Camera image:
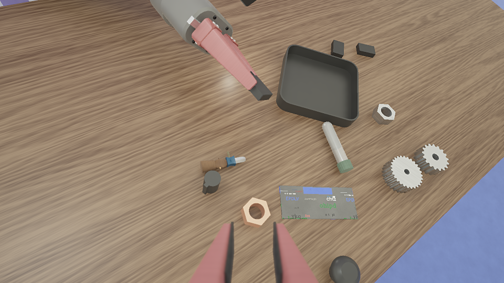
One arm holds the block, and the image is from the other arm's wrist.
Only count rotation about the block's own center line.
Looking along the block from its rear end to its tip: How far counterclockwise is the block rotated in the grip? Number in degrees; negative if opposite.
-19

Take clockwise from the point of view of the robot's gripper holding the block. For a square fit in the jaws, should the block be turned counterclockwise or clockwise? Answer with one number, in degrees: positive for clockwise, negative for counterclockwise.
-19

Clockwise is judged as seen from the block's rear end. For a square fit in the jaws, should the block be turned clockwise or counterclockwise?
Counterclockwise

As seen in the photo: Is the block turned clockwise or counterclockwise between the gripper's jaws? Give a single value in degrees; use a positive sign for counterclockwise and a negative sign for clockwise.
19
